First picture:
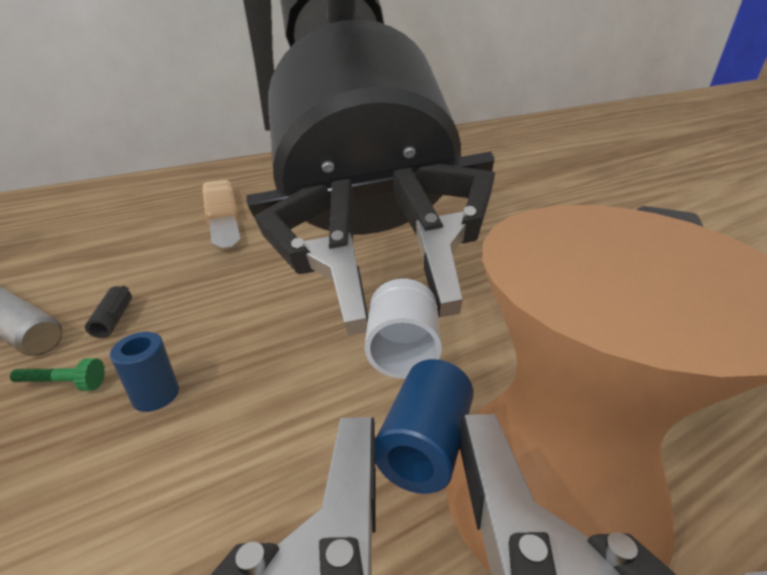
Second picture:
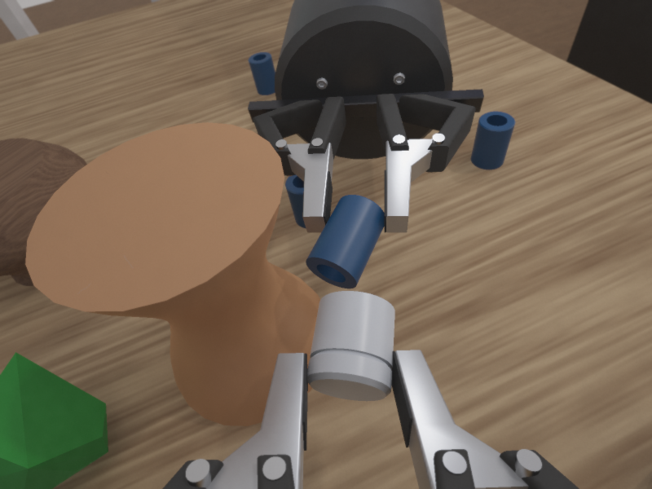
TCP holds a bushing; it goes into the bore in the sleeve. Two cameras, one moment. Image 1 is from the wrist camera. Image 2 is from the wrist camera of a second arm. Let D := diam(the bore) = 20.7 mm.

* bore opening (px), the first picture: [403, 349]
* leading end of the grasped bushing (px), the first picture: [439, 387]
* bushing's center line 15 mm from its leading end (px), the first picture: [425, 423]
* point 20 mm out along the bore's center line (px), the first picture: [402, 396]
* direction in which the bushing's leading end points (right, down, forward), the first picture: [0.35, -0.41, 0.84]
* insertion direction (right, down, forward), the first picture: [0.05, -0.50, 0.87]
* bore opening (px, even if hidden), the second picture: [356, 308]
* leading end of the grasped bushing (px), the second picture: [330, 273]
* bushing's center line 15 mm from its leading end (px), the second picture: [348, 239]
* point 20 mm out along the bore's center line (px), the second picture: [362, 256]
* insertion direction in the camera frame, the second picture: [-0.15, 0.81, -0.57]
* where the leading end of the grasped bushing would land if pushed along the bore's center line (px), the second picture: [324, 309]
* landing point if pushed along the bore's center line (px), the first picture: [436, 356]

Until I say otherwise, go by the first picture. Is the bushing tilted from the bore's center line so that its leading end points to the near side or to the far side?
far side

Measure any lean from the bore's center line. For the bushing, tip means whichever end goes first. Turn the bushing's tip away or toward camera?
toward

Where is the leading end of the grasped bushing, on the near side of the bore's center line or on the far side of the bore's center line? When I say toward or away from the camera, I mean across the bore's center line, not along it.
far side

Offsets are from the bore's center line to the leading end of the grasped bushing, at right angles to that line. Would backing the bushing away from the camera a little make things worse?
Yes

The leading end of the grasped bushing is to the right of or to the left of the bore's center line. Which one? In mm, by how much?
10 mm right

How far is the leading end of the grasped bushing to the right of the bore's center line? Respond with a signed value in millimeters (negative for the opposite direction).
10

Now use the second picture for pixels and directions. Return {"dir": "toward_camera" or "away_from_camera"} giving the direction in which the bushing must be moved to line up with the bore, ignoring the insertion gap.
{"dir": "toward_camera"}

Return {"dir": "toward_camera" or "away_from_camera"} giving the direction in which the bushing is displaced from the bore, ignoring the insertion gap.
{"dir": "away_from_camera"}
